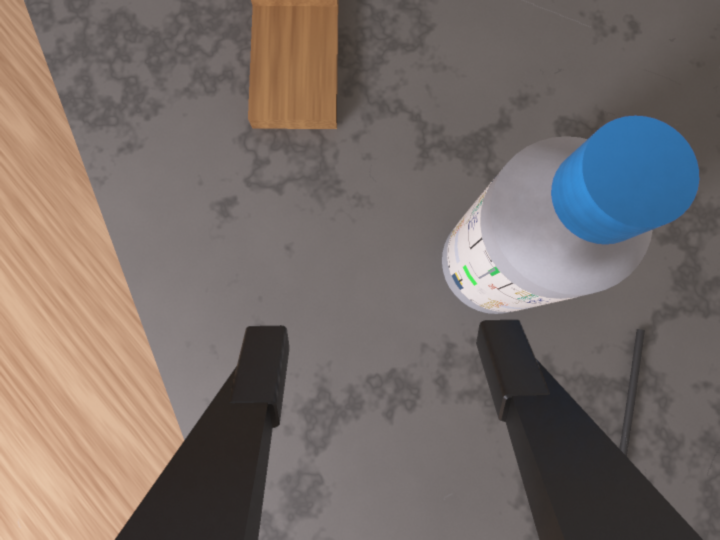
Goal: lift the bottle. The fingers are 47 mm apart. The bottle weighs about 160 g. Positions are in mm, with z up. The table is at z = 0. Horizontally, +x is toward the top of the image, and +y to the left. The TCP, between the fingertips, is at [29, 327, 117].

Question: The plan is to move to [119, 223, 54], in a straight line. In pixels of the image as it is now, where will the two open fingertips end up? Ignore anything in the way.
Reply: [573, 115] and [689, 112]

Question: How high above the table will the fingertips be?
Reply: 54 mm

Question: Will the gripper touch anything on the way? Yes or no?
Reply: Yes
